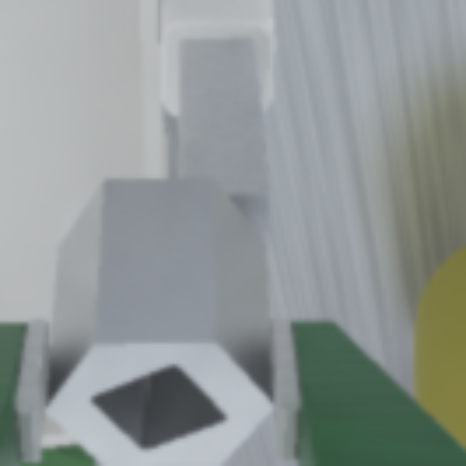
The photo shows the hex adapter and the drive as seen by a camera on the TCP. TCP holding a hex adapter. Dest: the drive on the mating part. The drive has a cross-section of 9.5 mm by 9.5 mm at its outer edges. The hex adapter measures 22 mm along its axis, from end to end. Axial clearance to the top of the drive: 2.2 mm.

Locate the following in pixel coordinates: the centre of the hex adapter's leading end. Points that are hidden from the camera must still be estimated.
[161, 242]

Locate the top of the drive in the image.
[224, 231]

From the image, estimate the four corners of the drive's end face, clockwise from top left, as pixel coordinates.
[178, 194], [270, 194], [267, 266], [179, 267]

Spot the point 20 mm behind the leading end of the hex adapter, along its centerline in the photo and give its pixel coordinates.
[159, 392]

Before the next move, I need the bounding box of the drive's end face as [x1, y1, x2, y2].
[178, 194, 270, 267]

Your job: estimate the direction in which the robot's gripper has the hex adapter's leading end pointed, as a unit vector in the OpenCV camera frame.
[0.00, -0.72, 0.70]

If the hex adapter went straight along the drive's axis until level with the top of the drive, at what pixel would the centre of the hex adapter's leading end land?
[162, 229]

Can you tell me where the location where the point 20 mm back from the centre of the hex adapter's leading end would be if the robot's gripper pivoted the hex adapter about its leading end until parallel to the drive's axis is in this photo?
[159, 370]

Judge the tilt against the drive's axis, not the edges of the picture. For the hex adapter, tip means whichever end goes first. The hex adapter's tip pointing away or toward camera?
toward

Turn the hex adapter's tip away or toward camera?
away

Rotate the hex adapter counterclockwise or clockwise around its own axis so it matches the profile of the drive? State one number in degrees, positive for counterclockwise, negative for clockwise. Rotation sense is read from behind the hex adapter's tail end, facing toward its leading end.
-32

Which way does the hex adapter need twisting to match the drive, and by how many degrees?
Clockwise, 32°
